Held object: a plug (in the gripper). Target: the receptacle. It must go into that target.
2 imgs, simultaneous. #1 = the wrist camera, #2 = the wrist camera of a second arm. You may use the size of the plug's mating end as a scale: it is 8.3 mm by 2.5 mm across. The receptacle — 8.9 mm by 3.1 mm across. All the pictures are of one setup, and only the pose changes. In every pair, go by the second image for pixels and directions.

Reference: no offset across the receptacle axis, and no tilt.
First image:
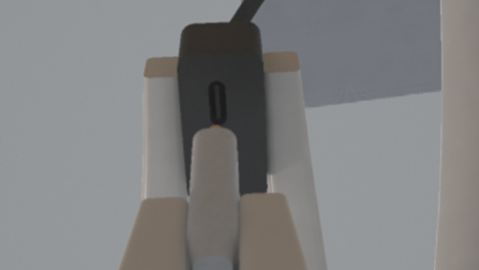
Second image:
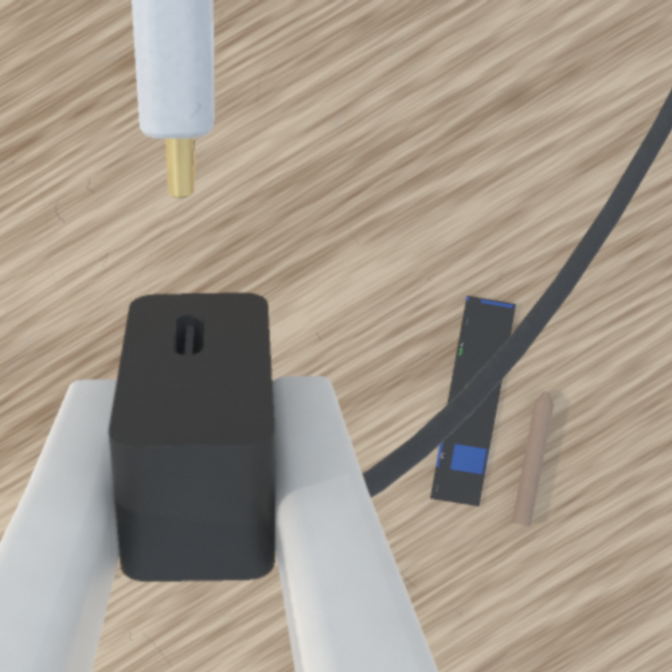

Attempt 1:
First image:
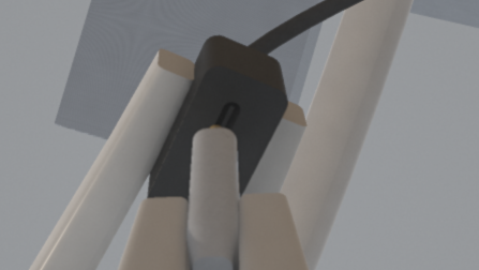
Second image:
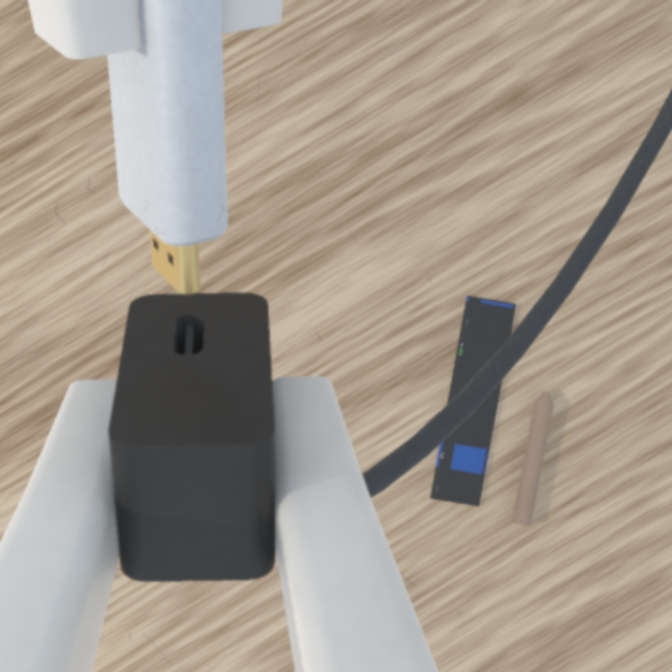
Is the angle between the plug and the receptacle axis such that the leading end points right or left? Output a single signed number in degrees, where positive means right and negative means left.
0

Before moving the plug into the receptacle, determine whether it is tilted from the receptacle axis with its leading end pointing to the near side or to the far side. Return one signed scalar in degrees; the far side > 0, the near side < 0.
+2

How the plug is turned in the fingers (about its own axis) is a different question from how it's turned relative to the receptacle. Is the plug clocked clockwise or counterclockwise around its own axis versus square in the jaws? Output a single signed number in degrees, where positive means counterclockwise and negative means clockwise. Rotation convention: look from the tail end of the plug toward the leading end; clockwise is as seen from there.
0

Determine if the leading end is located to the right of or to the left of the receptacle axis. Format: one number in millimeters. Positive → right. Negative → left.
-1

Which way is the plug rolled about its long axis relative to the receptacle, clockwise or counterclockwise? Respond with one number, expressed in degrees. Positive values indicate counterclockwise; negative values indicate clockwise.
+27

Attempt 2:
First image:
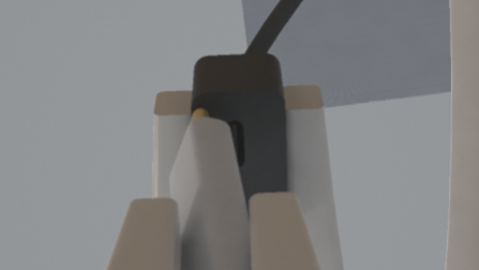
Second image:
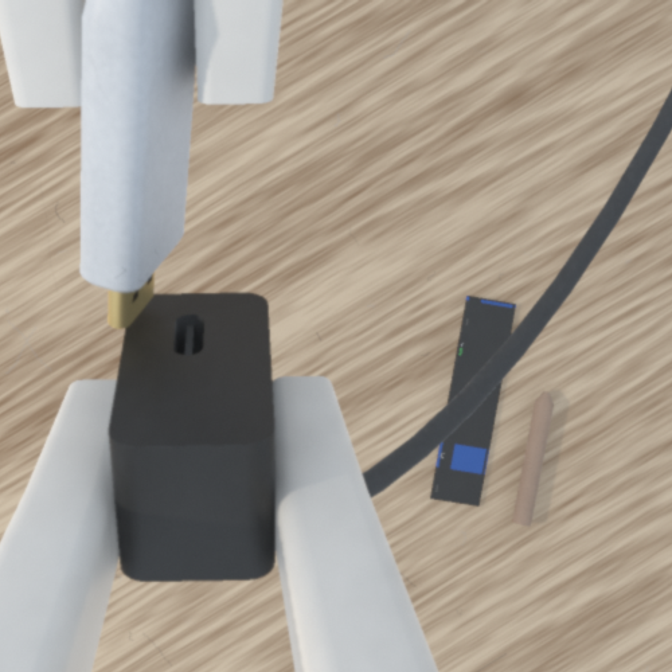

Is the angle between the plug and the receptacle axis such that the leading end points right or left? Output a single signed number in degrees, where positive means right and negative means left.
-5

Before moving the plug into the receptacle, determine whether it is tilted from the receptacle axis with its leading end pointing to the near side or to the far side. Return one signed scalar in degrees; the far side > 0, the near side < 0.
+9

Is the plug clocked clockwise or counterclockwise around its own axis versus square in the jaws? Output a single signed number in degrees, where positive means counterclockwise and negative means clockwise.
-22

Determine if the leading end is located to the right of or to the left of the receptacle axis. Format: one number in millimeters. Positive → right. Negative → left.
-6

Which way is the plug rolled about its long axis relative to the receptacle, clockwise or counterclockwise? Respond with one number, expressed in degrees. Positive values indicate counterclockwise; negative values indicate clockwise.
-21

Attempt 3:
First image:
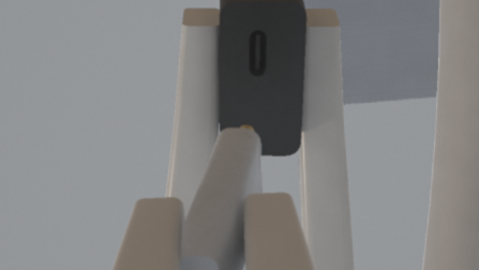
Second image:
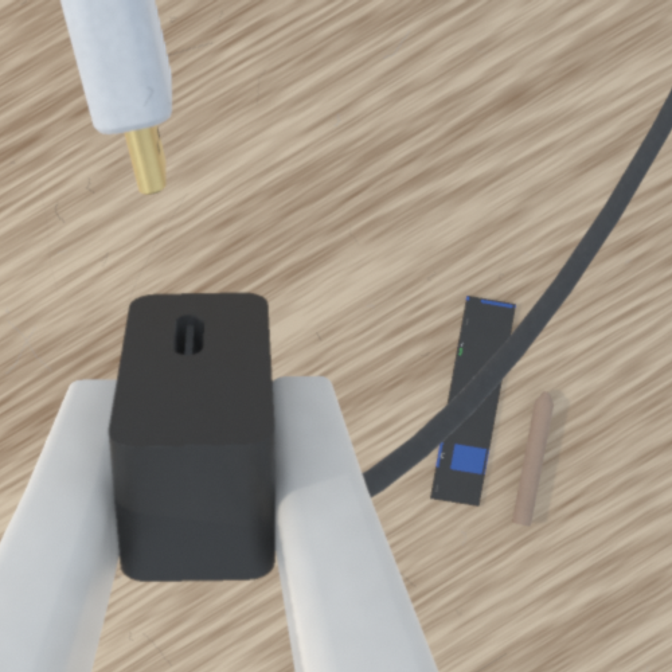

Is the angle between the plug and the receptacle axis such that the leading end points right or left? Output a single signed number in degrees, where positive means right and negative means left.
+10

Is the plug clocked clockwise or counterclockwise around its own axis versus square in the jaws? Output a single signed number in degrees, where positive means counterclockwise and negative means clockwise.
0

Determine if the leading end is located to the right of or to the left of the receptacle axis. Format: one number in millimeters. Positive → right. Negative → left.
-3

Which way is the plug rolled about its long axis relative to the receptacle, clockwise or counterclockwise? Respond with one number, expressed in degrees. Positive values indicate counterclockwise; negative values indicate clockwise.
+3
